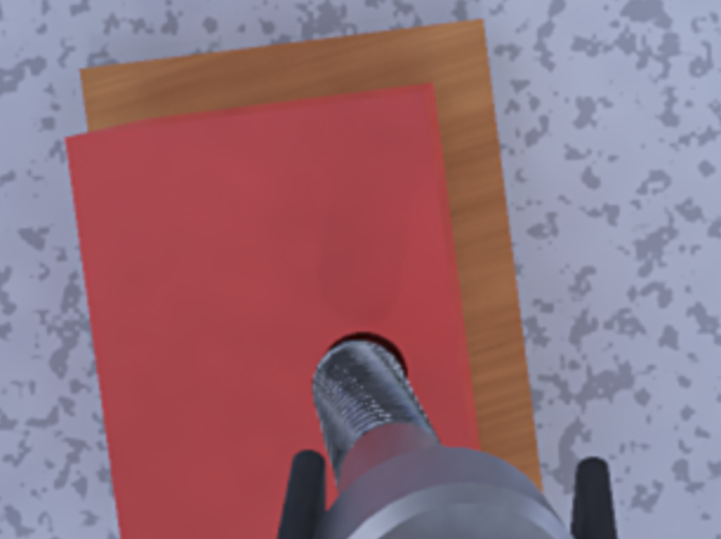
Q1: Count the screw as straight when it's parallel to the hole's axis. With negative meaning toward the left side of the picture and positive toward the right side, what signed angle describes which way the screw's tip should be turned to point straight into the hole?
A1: +11°
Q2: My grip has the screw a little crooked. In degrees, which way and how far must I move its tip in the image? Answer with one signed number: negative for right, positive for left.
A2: -11°
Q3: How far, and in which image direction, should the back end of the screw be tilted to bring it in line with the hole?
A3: 11° to the left
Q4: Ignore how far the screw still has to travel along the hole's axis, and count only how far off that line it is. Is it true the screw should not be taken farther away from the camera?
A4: No
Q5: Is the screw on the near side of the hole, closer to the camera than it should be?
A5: Yes
